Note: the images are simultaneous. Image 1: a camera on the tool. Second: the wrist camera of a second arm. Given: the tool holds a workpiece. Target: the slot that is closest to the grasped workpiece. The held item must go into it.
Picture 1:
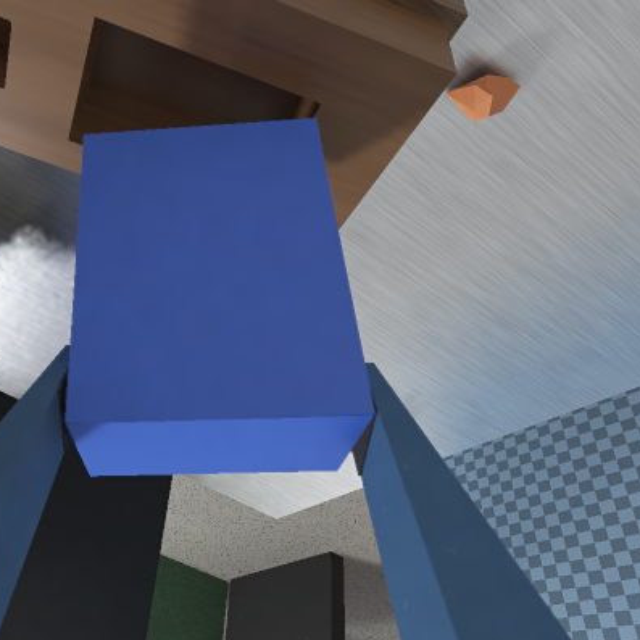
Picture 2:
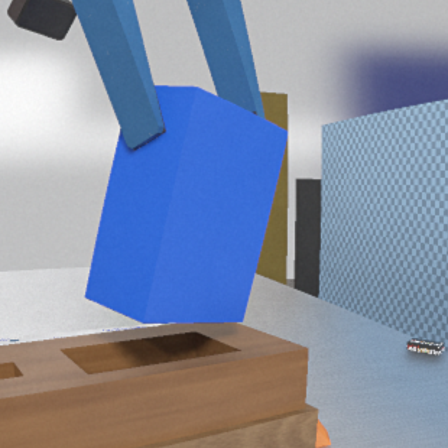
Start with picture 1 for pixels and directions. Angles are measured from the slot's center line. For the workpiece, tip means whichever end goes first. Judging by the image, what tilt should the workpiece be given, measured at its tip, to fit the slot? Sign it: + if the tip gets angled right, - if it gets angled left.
11°

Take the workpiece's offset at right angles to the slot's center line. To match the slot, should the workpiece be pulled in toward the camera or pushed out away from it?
Pulled in

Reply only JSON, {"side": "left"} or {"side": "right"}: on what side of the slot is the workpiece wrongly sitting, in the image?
{"side": "right"}

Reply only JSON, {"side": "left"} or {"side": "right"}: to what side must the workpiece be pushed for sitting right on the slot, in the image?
{"side": "left"}

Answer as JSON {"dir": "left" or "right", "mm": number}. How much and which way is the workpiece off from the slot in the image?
{"dir": "right", "mm": 6.3}

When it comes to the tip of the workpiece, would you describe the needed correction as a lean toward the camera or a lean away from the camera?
Away

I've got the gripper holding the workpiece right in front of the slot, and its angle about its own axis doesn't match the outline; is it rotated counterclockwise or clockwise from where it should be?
It's rotated 20° counterclockwise from where it should be.

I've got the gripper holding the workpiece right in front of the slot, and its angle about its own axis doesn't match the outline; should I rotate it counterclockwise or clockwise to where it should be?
Rotate it 20° clockwise.

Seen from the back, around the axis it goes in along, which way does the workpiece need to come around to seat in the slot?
Clockwise
